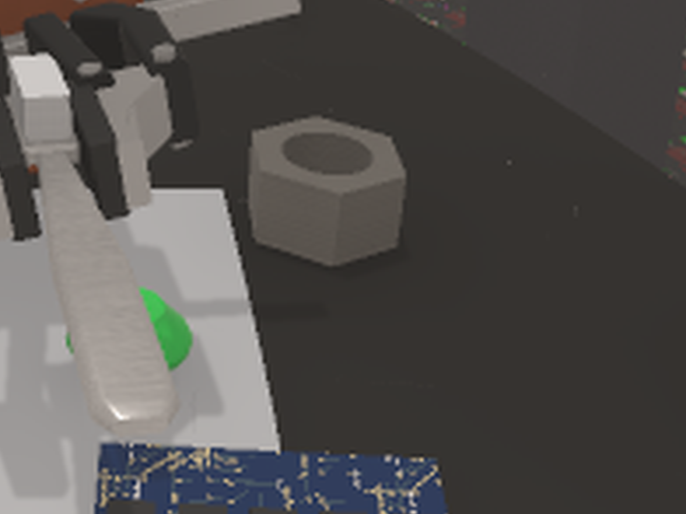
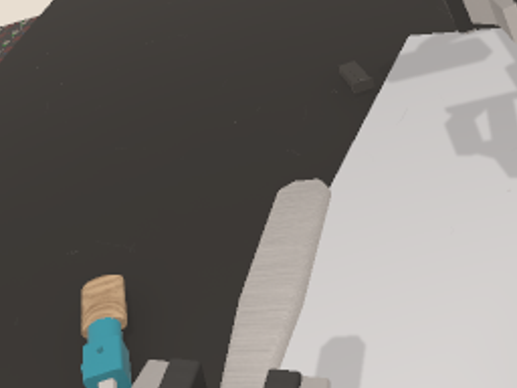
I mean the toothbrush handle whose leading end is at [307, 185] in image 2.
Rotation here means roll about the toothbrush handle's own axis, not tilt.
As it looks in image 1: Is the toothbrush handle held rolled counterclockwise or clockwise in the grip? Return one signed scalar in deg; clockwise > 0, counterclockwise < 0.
10
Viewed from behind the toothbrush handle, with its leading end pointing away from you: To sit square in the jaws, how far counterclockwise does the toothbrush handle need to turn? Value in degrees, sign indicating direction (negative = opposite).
-10
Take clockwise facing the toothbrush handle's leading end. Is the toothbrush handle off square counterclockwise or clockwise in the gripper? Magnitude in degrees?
10° clockwise
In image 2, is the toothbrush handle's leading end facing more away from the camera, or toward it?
Away
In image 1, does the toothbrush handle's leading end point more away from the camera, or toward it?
Toward
